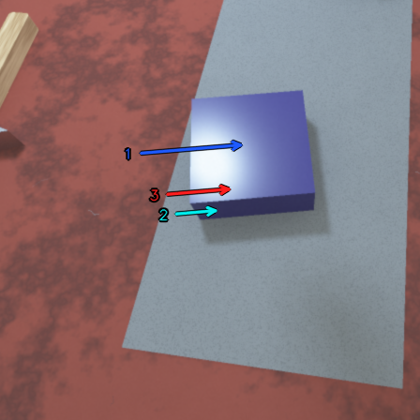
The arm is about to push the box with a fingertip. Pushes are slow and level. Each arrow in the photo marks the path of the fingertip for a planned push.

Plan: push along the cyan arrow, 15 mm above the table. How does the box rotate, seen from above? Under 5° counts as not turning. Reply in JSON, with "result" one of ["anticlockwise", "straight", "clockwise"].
{"result": "anticlockwise"}
